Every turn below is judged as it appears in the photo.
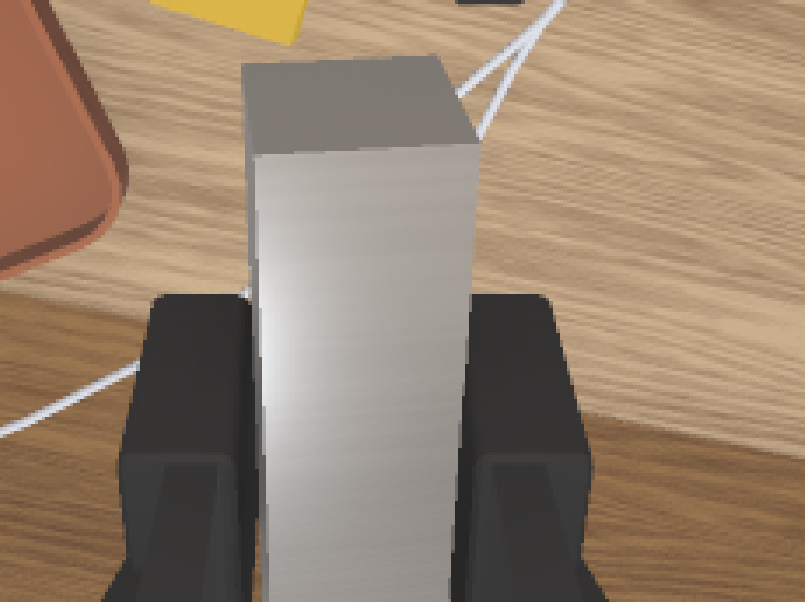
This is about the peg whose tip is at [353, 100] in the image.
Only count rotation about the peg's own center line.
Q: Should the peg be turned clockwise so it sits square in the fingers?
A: yes
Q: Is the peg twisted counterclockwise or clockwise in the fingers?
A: counterclockwise
